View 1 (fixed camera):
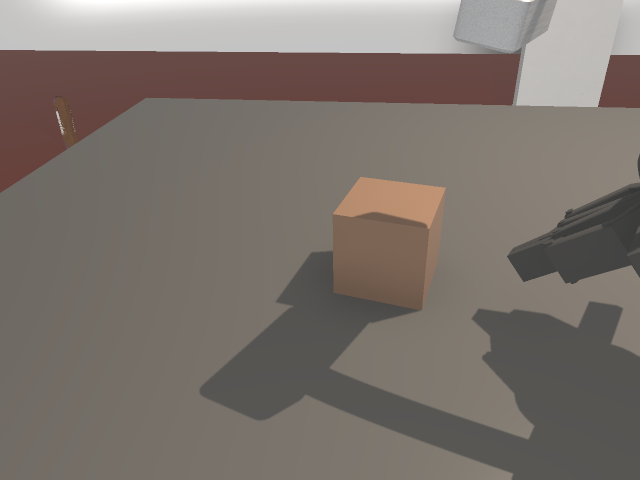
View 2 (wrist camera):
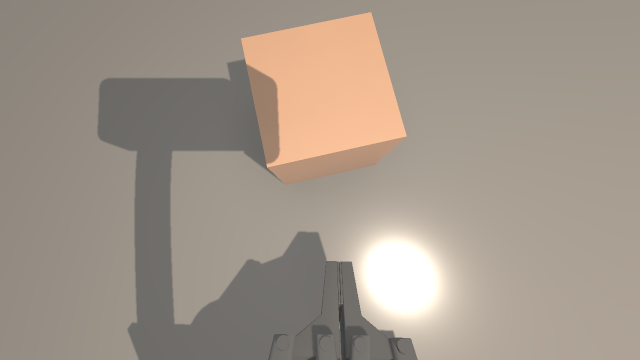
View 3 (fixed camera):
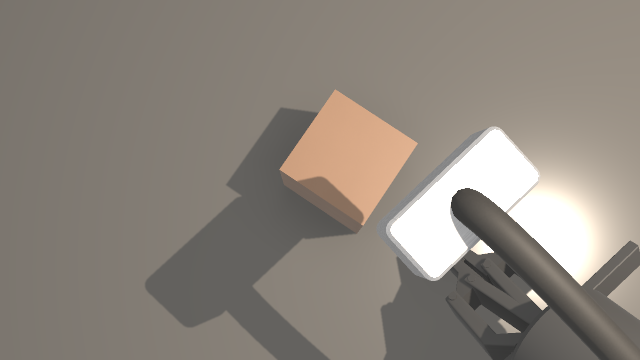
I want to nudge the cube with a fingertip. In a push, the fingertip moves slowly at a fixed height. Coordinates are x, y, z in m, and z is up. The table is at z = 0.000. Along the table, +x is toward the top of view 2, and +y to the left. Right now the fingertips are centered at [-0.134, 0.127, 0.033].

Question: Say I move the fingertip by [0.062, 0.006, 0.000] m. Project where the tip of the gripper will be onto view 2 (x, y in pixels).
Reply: [325, 146]

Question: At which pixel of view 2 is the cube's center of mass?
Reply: [320, 113]

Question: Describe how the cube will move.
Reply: It slides along with almost no turn.
